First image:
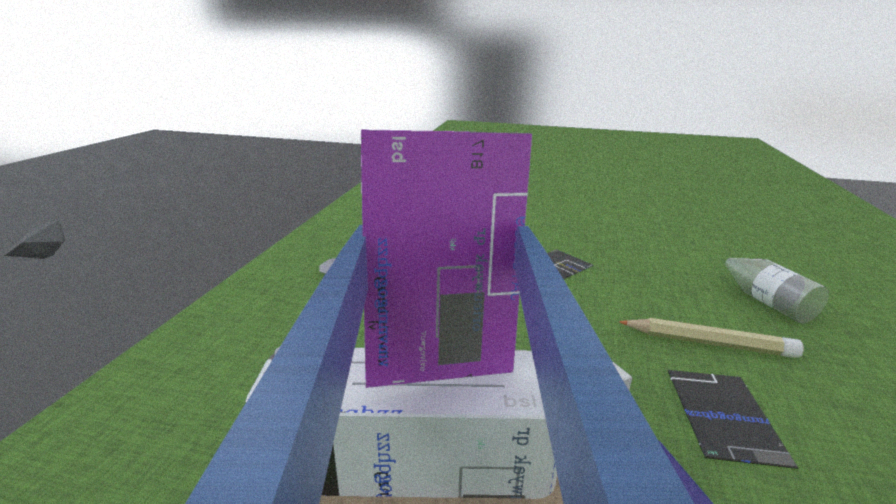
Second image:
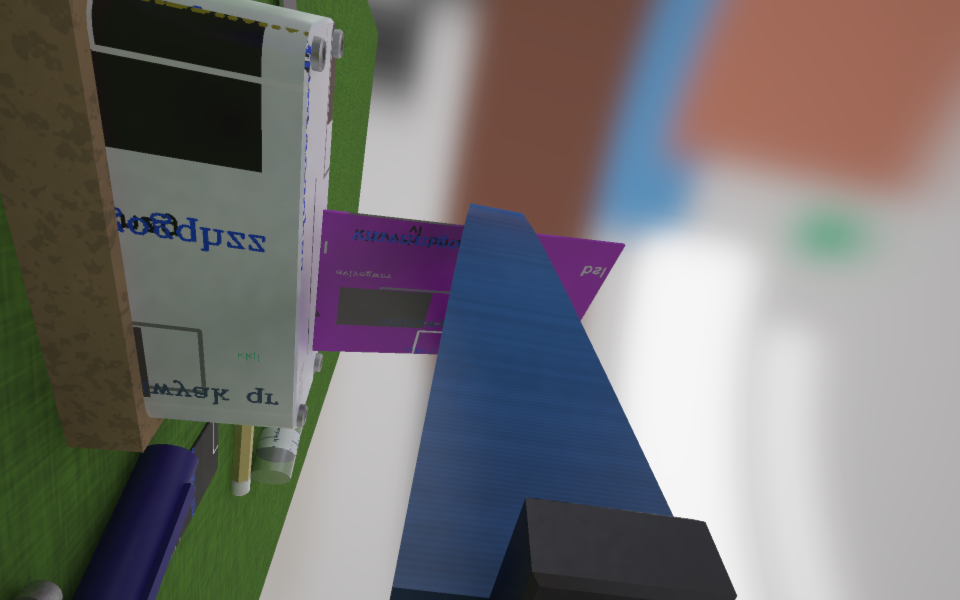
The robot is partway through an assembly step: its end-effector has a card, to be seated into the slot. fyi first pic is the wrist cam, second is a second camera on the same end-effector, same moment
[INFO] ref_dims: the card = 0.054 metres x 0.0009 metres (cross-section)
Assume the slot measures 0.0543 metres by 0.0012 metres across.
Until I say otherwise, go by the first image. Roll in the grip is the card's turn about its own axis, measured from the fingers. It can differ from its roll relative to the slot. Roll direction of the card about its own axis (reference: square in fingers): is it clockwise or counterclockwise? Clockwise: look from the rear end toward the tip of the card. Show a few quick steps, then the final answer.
Across its tip, its midline runs from (369, 387) to (509, 372)
Square in the fingers, that would run from (370, 377) to (513, 381)
So it's rolled about 14° counterclockwise
So: Counterclockwise
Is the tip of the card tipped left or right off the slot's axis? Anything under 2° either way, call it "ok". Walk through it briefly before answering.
Tip at (442, 379)
50 mm back along its center line: (446, 244)
If it were straight, that would be at (443, 252)
The difference has a component of 2.8 px right
At about 3.13 px/mm, that's 2.8 / 3.13 = 0.9 mm
Its rear end leans asin(0.9 / 50) = 1° that way, so its tip points left
So: ok
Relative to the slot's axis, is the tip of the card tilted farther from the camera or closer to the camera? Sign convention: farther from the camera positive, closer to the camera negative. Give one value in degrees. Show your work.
If it were straight, the card would be seen about 50° from end-on
It's seen about 59° from end-on
Its rear end leans 59 - 50 = 9° farther from the camera, so its tip points closer to the camera
So: -9
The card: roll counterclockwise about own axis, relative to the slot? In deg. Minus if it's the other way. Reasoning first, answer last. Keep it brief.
Across its tip, its midline runs from (369, 387) to (509, 372)
Matched to the slot, that would run from (370, 377) to (513, 381)
So it's rolled about 14° counterclockwise
So: 14
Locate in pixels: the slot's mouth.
(428, 384)
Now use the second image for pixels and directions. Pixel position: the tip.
(317, 288)
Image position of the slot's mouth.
(311, 274)
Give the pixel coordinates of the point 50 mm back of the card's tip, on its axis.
(486, 299)
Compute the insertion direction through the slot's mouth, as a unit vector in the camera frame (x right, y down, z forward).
[-0.97, -0.13, -0.18]
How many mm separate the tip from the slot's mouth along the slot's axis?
1.6 mm
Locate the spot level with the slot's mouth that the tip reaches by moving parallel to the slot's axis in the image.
(311, 287)
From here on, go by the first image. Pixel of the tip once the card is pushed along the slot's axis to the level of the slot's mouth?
(442, 383)
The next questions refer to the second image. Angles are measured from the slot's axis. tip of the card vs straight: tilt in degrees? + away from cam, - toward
-8°
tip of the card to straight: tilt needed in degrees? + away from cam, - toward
+8°
